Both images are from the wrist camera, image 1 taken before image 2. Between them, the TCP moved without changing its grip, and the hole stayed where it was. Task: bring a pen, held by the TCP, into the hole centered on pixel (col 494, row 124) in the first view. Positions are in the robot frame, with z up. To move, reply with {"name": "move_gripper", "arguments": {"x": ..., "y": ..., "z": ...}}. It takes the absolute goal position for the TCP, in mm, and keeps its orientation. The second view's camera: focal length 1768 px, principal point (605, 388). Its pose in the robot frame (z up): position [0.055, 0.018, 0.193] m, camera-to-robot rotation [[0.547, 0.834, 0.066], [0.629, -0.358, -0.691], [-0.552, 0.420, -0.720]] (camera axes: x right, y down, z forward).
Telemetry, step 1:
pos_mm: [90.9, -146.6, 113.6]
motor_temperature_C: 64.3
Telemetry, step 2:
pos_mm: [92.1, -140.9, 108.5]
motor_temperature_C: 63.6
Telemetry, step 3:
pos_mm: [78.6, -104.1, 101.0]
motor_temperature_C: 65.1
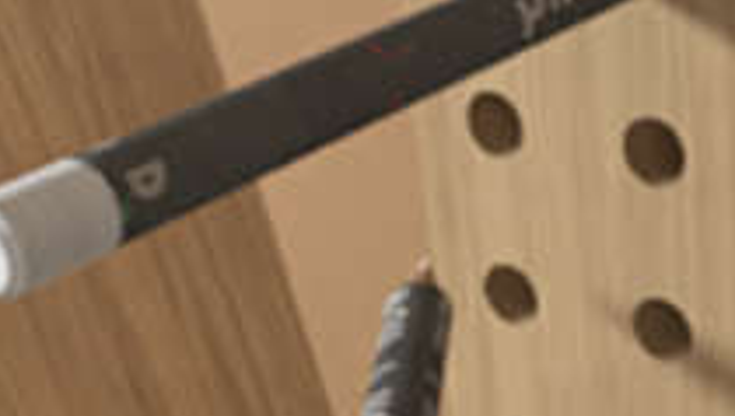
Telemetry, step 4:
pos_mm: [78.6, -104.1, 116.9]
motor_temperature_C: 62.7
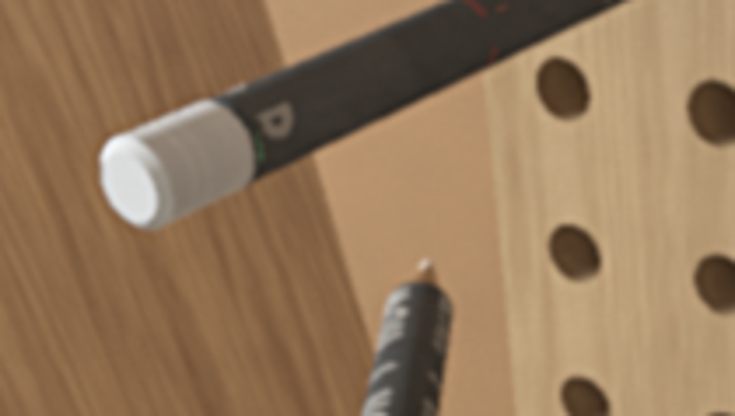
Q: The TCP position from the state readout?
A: [78.6, -104.1, 116.9]
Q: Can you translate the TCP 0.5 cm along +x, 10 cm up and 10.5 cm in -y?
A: {"name": "move_gripper", "arguments": {"x": 83.6, "y": -209.1, "z": 216.9}}
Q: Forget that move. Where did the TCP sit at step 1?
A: [90.9, -146.6, 113.6]
